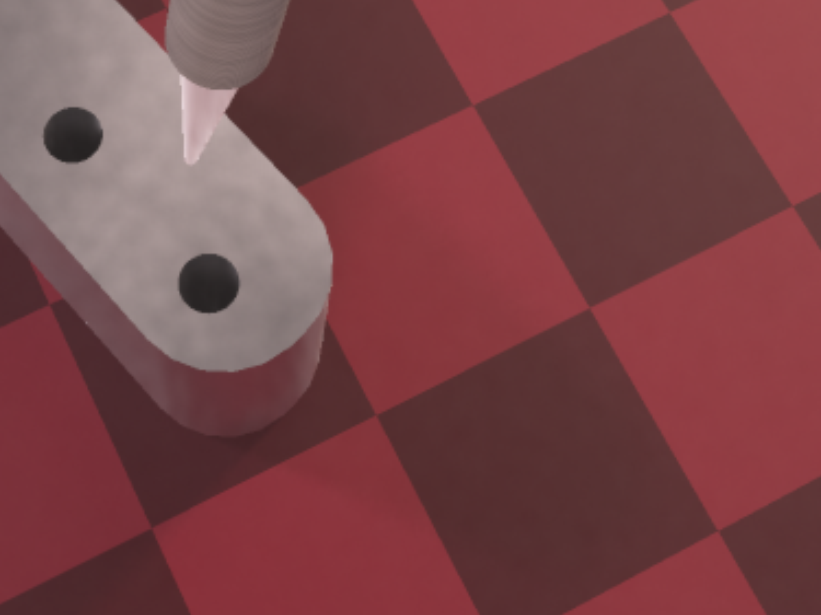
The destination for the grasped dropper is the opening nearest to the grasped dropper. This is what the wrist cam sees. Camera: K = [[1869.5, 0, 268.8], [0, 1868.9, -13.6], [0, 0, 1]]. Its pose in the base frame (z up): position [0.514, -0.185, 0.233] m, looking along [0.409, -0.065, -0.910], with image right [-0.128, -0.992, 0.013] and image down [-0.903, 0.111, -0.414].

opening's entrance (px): (208, 283)
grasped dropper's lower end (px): (191, 158)
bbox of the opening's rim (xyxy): [178, 253, 239, 313]
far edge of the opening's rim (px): (206, 253)
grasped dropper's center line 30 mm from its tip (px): (218, 44)
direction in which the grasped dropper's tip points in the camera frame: [-0.11, 0.36, 0.93]
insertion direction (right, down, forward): [-0.01, 0.41, 0.91]
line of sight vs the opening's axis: 15°
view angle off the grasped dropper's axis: 17°
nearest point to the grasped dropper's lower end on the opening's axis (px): (201, 159)
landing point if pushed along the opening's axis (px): (200, 282)

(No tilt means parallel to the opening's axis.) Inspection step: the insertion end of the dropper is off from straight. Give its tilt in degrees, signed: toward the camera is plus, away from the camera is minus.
-3°

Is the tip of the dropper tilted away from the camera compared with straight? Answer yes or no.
yes

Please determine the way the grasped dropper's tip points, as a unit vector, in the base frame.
[0.06, 0.09, -0.99]

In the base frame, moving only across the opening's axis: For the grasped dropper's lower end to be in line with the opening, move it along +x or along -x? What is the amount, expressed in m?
0.000 m

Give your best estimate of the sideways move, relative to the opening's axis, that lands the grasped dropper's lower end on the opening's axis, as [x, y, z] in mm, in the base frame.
[-0.2, -0.9, 0.0]

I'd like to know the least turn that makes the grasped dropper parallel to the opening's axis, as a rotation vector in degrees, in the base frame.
[-5, 4, 0]

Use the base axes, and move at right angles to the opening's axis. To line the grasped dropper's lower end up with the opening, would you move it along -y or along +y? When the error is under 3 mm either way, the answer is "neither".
neither
